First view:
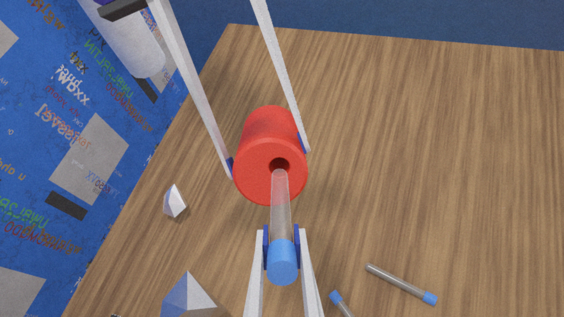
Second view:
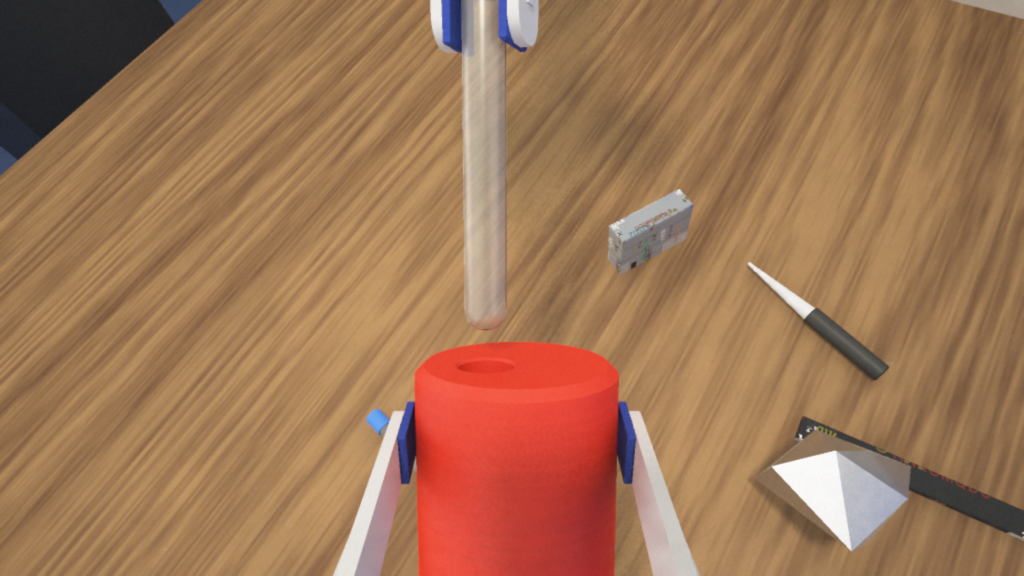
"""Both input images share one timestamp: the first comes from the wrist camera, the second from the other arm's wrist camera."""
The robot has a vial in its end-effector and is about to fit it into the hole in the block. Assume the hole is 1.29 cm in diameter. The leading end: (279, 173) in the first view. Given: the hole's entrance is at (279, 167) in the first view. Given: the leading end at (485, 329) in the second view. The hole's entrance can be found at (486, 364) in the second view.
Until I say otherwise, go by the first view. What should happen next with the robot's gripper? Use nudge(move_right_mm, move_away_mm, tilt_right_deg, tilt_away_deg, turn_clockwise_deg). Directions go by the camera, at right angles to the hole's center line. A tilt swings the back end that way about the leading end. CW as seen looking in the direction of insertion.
nudge(0.0, 0.0, 0, 0, 0)
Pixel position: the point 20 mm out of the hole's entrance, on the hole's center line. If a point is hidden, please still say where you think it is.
(279, 182)
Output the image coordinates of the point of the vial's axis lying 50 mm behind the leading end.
(280, 219)
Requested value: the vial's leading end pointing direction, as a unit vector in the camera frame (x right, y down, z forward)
[-0.02, -0.38, 0.92]
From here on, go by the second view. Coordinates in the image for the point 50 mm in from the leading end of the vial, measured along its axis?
(484, 102)
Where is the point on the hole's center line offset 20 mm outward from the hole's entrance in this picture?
(485, 277)
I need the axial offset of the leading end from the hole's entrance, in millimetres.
8.1 mm
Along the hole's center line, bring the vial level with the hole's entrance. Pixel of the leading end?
(486, 364)
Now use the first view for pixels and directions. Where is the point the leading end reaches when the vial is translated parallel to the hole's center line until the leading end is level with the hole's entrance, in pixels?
(279, 167)
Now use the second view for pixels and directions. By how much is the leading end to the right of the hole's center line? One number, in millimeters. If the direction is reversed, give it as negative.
0.0
